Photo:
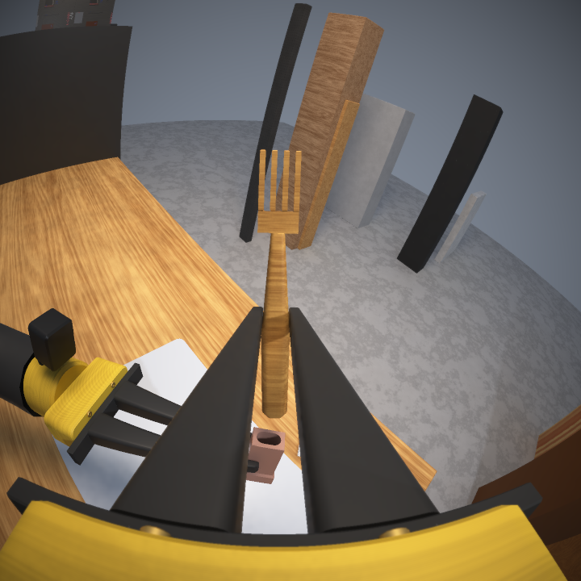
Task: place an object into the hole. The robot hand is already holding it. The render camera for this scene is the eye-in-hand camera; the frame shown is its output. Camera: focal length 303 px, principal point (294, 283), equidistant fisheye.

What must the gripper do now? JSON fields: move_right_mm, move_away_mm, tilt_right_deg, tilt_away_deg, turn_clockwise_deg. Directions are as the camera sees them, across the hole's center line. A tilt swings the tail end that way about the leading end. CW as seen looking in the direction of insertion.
{"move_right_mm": 1.5, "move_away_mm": -2.3, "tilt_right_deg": 14, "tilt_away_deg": -9, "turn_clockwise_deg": 2}
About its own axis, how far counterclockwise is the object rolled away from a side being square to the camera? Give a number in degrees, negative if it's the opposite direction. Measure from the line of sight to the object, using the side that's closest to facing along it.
0
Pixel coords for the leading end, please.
(274, 415)
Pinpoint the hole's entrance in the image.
(268, 438)
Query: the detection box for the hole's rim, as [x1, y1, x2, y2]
[256, 431, 280, 445]
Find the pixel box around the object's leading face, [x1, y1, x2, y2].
[267, 413, 281, 418]
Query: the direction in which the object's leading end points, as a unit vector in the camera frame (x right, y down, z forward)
[-0.04, 0.97, 0.26]
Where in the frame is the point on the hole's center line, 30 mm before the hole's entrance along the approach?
(279, 409)
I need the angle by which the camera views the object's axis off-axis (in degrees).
50°
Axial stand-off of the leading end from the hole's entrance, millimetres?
20.4 mm
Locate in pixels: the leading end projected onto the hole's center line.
(275, 419)
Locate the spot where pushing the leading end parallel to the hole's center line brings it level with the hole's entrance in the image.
(267, 434)
